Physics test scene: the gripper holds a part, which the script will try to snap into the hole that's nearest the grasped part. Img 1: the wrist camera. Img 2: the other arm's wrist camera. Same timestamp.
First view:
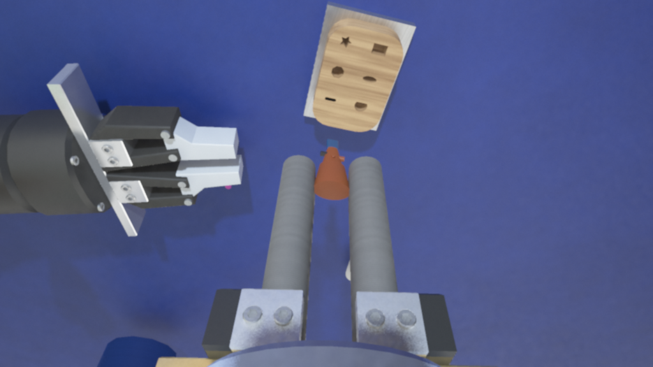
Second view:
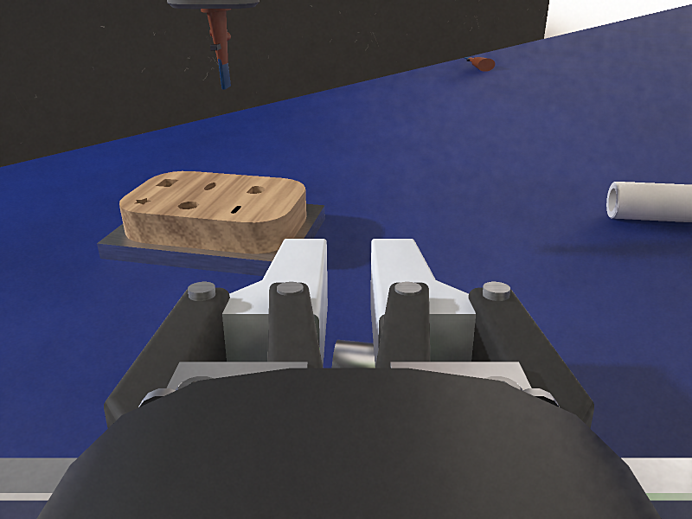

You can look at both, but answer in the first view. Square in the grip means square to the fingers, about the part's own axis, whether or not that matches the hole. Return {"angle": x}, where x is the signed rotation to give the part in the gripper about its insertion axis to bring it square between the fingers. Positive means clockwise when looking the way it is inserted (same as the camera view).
{"angle": -11}
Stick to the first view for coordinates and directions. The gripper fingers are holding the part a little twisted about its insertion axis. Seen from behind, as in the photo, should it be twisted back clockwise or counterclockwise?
Counterclockwise
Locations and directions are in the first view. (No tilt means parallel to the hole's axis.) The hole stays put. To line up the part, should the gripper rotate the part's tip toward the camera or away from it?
Rotate the tip 2° toward the camera.
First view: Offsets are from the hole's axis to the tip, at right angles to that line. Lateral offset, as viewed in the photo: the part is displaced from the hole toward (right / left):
Right
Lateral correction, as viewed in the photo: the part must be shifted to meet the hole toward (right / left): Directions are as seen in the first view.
Left
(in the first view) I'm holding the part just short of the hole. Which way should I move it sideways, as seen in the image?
Left.
